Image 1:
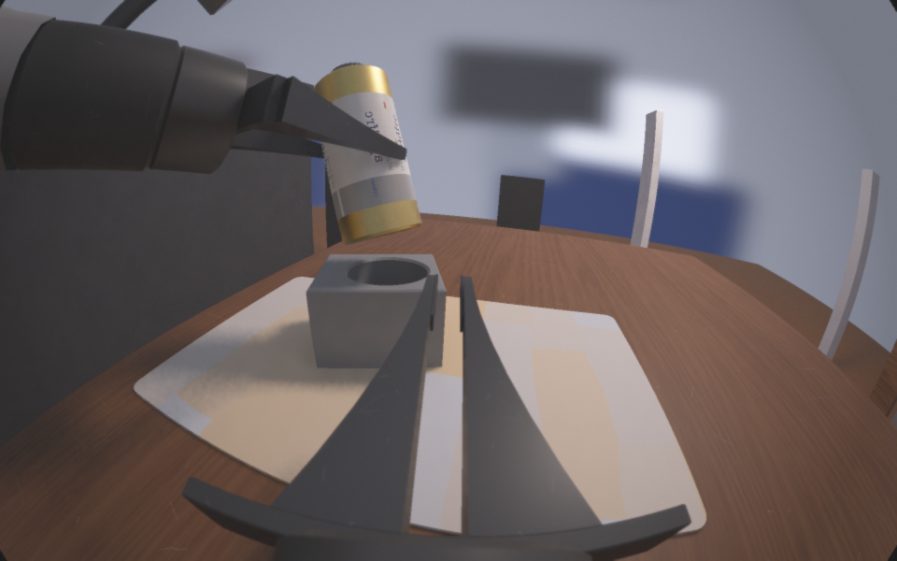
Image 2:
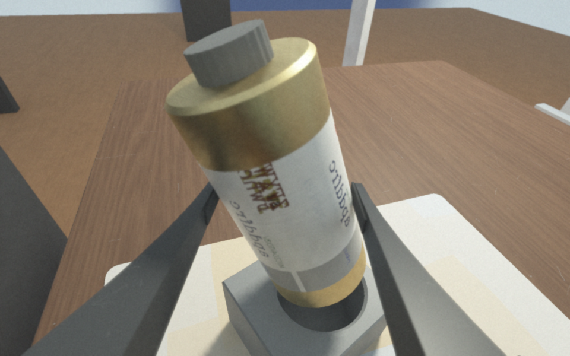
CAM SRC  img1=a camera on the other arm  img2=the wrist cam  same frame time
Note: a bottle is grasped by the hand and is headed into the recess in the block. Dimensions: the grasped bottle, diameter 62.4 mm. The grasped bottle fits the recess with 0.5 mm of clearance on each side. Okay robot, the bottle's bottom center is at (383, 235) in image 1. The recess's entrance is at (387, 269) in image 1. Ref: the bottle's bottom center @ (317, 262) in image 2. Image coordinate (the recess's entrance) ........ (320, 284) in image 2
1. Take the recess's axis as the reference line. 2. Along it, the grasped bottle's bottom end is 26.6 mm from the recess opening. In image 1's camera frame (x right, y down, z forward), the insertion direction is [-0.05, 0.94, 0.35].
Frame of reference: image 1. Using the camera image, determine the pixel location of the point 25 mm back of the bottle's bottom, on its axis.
(375, 204)

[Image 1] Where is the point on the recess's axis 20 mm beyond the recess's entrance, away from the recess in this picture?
(387, 244)

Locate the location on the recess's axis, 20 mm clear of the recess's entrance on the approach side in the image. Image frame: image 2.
(323, 269)

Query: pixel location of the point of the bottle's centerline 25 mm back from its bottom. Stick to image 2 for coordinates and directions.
(307, 239)

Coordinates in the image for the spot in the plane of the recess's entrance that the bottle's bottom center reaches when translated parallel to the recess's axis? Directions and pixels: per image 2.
(313, 284)

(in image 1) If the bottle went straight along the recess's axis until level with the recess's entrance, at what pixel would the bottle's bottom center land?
(383, 268)

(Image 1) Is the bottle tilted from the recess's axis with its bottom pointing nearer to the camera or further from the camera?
Nearer

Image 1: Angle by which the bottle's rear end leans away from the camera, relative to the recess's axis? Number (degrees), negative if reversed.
+15

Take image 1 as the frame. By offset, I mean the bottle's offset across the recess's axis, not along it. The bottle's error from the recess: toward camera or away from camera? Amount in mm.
Away from camera, 3 mm.

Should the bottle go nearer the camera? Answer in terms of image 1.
Yes

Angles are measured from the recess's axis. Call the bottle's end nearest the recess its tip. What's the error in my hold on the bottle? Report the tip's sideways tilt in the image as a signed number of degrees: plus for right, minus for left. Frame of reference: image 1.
14°

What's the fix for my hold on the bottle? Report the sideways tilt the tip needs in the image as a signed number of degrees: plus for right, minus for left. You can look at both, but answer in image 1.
-14°

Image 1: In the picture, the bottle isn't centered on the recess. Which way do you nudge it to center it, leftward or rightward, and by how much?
Rightward, 3 mm

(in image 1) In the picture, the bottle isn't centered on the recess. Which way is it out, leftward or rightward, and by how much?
Leftward, 3 mm
